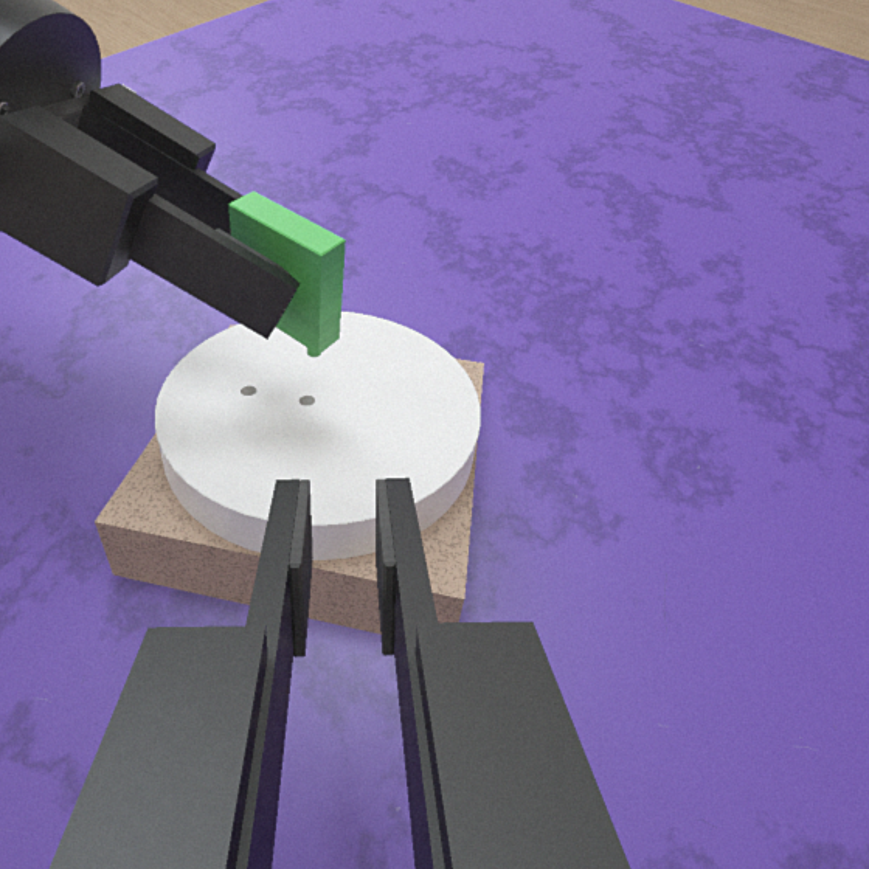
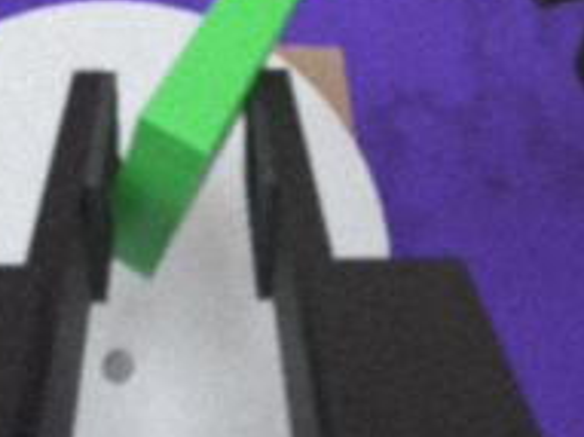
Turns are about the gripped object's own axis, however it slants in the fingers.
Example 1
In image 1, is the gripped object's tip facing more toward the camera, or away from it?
Away
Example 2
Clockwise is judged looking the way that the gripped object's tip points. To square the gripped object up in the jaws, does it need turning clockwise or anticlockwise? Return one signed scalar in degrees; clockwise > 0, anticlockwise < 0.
-27
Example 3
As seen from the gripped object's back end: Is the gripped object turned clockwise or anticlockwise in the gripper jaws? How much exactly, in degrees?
27 degrees clockwise
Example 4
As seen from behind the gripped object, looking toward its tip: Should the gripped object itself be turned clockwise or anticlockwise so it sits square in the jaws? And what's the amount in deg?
27 degrees anticlockwise
